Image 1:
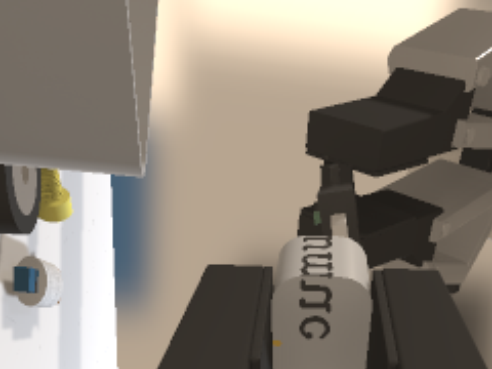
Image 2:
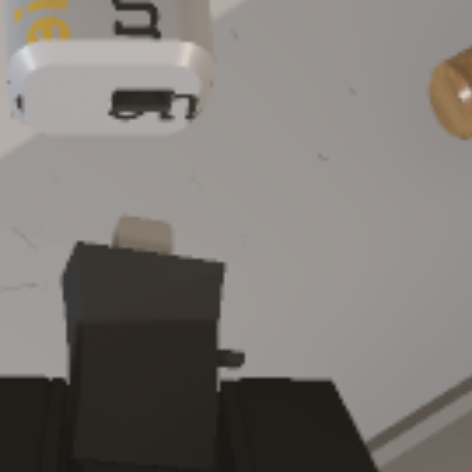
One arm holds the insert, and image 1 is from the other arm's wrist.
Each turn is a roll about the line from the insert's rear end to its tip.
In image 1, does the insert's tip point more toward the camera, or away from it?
toward
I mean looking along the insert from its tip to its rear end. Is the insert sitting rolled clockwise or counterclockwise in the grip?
counterclockwise
